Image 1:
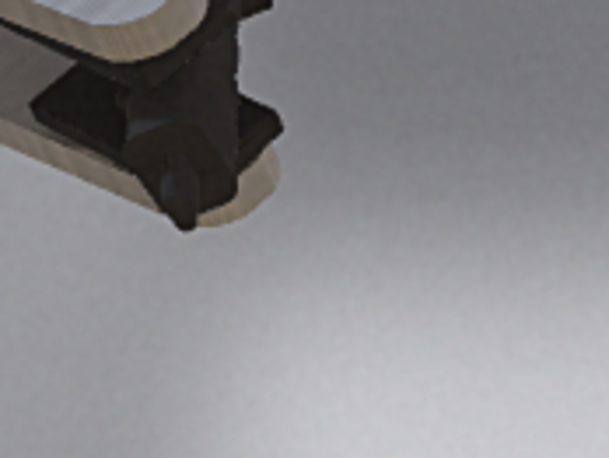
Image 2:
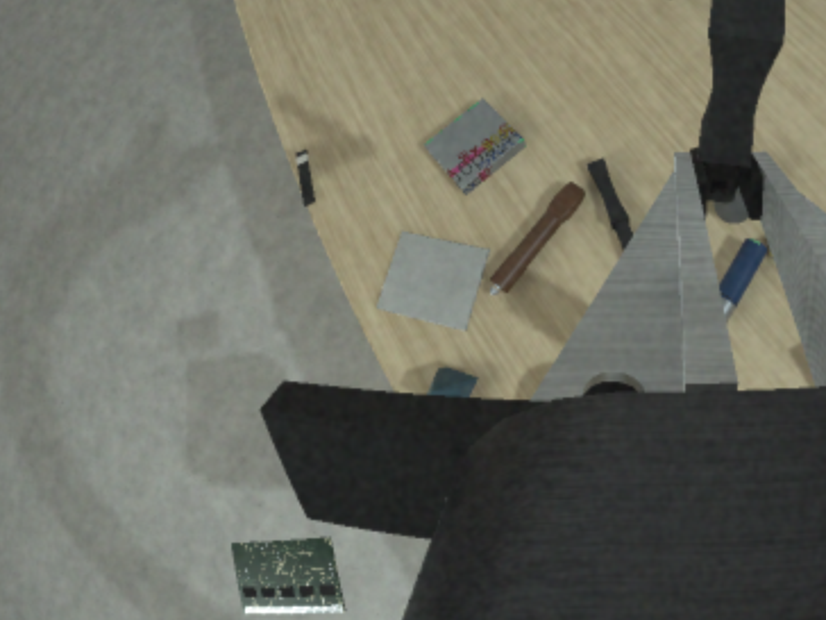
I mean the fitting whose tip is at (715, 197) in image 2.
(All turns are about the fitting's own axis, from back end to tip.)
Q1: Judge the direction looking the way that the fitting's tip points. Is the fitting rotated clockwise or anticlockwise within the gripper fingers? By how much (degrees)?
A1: Clockwise, 8.9 degrees
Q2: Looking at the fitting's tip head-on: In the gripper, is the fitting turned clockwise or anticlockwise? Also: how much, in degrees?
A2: Anticlockwise, 8.9 degrees
